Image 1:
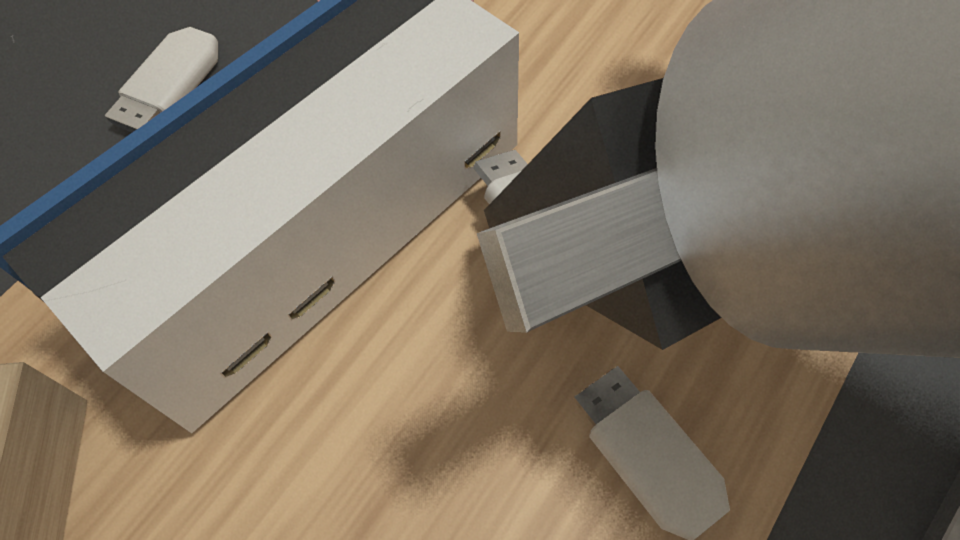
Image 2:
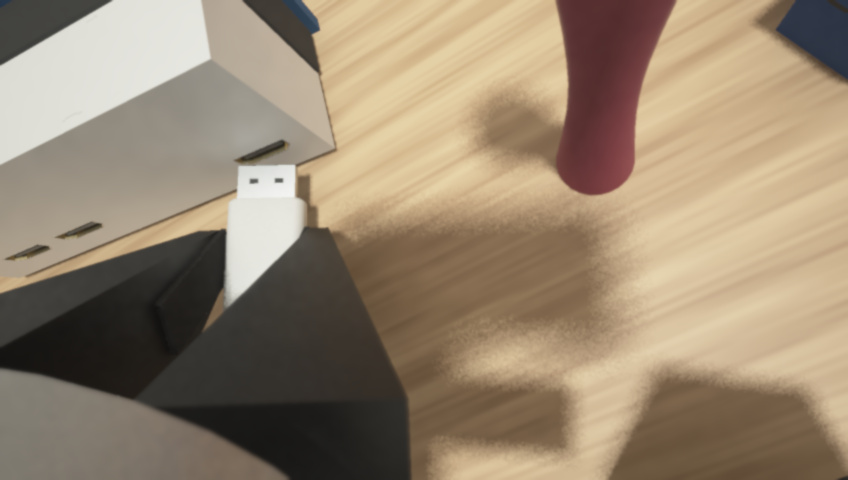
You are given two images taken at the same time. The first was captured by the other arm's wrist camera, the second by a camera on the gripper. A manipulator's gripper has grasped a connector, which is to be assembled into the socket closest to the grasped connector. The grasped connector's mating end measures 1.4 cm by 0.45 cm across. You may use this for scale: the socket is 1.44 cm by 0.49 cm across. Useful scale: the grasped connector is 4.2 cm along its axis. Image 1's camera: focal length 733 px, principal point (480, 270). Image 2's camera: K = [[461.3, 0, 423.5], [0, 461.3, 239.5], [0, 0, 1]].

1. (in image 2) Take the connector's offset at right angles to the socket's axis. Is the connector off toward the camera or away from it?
away

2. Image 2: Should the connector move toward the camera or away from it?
toward

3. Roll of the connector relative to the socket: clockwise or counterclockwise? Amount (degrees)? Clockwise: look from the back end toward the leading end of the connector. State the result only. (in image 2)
19 deg clockwise

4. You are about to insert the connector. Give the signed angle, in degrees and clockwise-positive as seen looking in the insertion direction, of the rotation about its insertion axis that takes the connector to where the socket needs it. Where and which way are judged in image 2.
-19°

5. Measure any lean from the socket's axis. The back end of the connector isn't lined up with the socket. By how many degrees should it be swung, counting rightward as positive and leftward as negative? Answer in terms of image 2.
+12°

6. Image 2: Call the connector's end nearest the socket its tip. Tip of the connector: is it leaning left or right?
Right.

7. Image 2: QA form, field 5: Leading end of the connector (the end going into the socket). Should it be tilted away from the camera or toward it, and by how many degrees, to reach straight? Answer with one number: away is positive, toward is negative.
6°

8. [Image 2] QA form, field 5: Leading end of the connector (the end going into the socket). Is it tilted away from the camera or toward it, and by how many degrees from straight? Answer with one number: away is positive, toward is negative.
-6°
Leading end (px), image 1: (493, 160)
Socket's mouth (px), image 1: (482, 151)
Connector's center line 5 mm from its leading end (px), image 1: (503, 172)
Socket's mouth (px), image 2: (263, 153)
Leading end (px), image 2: (269, 167)
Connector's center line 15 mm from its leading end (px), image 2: (267, 225)
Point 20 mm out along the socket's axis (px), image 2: (277, 226)
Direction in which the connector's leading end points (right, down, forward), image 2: [-0.03, -0.98, 0.20]
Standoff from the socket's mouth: 4 mm
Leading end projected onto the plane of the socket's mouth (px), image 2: (267, 154)
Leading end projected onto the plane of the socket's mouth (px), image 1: (483, 153)

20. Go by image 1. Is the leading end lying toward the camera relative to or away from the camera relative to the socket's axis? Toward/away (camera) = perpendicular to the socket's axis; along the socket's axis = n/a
Away

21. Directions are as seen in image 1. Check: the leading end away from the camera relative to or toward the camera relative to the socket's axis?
Away
